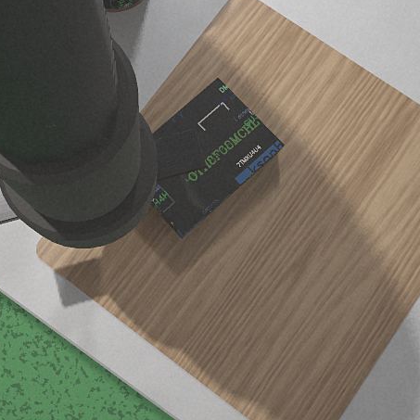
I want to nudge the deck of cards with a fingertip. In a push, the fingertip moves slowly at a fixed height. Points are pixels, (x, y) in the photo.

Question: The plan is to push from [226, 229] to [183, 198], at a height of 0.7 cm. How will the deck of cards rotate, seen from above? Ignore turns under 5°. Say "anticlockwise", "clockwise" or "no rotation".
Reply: clockwise
